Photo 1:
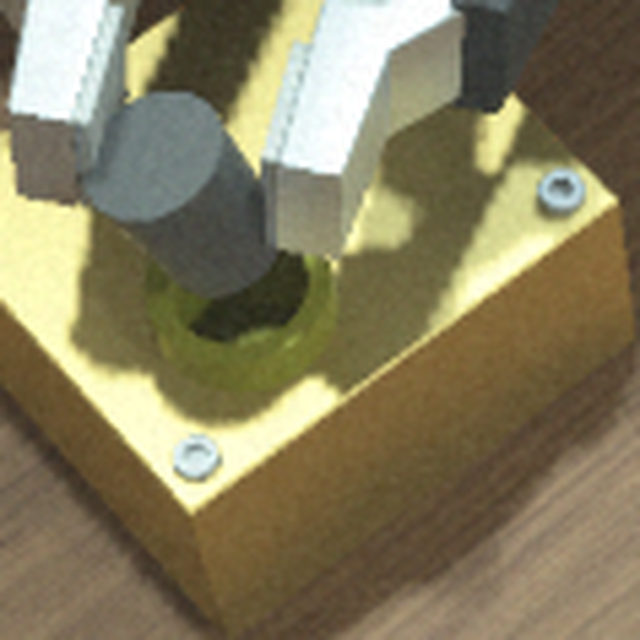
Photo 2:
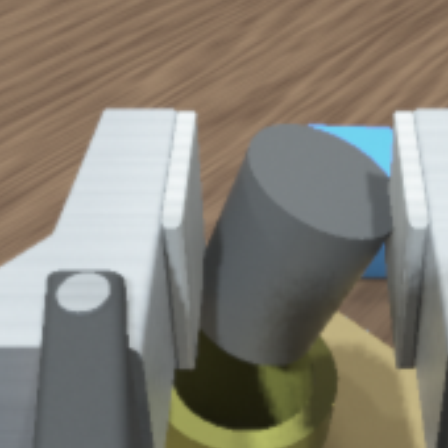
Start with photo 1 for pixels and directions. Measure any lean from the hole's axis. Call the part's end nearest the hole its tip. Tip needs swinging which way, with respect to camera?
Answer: Away from the camera.
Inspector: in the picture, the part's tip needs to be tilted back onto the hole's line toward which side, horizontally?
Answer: Left
